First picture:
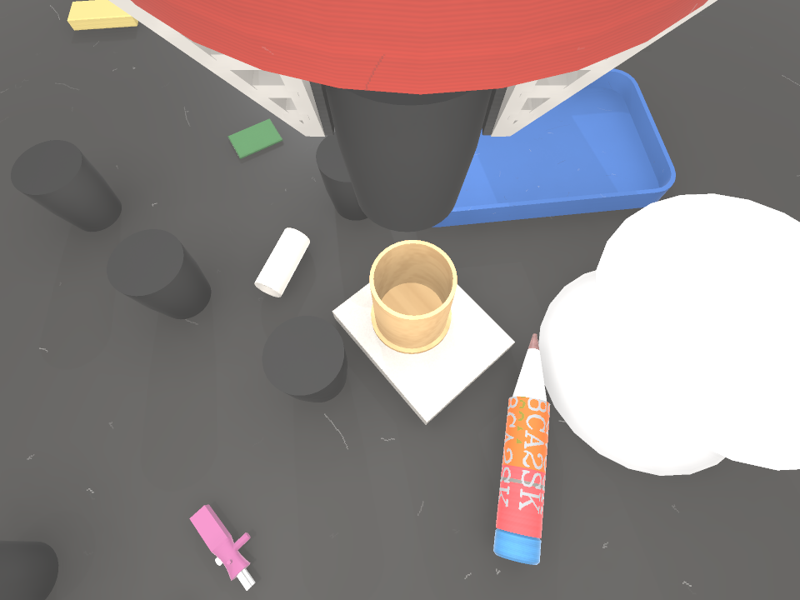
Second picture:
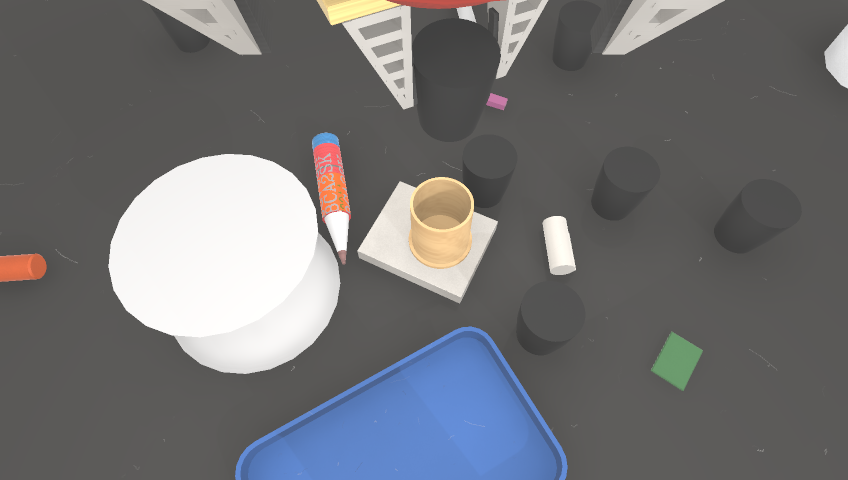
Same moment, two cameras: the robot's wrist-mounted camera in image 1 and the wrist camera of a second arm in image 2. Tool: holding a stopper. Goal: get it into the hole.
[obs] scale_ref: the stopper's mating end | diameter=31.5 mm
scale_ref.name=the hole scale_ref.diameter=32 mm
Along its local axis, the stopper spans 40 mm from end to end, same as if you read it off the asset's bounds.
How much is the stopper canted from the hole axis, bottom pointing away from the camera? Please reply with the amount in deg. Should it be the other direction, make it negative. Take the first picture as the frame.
-5
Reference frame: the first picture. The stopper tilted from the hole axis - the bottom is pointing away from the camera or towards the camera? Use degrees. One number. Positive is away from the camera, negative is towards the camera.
-5
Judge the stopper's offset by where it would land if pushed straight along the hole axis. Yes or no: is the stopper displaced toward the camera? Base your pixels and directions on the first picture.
Yes
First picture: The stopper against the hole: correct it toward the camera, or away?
away
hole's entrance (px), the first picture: (413, 278)
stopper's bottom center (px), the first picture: (406, 190)
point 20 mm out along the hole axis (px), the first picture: (414, 254)
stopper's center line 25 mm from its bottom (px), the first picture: (408, 110)
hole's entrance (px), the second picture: (442, 203)
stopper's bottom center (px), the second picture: (448, 116)
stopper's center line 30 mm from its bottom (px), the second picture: (453, 70)
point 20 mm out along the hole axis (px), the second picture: (443, 183)
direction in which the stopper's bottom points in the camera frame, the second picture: [-0.03, 0.39, 0.92]
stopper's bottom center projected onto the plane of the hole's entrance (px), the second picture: (444, 195)
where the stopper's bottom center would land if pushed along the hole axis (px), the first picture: (404, 289)
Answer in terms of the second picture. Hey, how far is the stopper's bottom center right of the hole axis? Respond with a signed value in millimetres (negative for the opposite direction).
0.9
